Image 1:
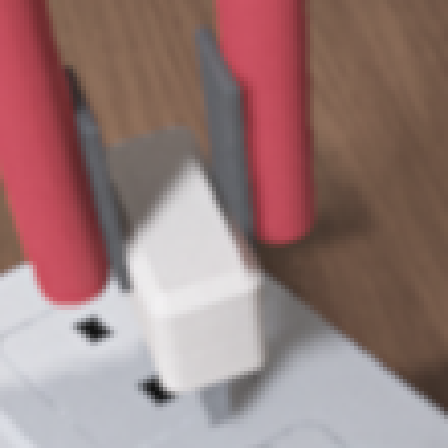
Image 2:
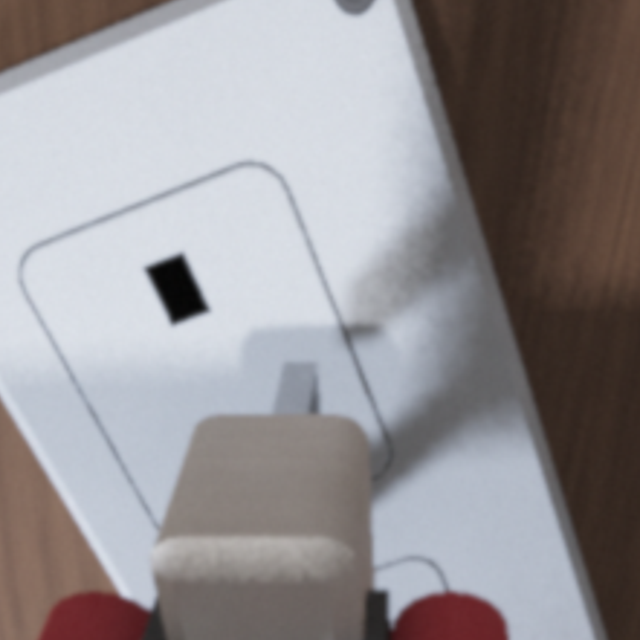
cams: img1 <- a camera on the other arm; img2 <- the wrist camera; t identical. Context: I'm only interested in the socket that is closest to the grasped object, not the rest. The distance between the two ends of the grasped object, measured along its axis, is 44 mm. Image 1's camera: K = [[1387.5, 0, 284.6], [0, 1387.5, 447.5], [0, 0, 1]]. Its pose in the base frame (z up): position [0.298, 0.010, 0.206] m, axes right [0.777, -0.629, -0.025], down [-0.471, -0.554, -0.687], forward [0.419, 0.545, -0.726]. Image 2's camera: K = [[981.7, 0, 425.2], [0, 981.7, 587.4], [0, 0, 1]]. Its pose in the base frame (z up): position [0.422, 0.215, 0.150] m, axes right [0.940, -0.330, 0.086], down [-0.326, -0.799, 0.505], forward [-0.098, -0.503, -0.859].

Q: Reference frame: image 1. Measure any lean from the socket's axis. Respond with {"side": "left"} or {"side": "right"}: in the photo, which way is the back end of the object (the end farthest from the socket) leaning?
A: {"side": "left"}
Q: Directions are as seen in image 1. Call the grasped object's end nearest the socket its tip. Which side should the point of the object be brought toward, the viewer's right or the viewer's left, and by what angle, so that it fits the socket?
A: The viewer's left, 2.7°
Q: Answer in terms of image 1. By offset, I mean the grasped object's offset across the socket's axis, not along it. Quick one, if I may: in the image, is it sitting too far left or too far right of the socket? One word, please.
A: right
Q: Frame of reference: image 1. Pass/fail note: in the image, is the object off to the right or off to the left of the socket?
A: Off to the right
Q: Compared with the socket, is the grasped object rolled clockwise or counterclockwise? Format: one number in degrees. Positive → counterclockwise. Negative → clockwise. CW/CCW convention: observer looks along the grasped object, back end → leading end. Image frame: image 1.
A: -18.9
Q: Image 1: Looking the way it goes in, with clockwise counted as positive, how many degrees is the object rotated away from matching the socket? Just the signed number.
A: +18.9
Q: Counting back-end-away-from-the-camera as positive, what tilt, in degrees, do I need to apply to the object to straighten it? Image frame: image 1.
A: 11.0 degrees
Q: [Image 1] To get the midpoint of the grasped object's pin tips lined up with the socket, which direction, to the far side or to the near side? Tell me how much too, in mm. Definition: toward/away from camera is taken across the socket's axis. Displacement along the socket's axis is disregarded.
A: 8.3 mm to the far side
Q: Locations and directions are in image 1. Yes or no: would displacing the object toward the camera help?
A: No
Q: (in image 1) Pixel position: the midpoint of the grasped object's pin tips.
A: (196, 366)
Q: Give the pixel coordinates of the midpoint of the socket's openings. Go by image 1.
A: (125, 358)
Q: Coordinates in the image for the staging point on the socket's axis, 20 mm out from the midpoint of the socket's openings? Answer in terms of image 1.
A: (113, 277)
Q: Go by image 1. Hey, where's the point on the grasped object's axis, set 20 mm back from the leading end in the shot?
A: (185, 299)
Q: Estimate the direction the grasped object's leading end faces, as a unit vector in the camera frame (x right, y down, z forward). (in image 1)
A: [0.04, 0.53, 0.85]
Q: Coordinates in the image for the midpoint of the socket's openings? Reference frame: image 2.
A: (217, 371)
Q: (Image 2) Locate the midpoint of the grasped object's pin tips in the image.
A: (309, 458)
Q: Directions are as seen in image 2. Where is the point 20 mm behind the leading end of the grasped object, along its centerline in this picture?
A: (294, 554)
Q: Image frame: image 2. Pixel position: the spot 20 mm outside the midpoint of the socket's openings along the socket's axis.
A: (199, 429)
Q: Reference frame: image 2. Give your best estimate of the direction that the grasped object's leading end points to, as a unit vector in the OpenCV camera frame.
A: [0.00, -0.65, 0.76]
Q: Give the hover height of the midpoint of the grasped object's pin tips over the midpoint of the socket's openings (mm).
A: 3.7
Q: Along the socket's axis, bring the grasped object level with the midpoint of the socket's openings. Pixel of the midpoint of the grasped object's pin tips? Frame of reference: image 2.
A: (310, 447)
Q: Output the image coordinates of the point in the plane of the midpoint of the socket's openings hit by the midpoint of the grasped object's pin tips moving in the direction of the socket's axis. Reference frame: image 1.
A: (198, 380)
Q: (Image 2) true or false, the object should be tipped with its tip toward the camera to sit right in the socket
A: false
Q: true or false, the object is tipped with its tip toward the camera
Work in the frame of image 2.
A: true
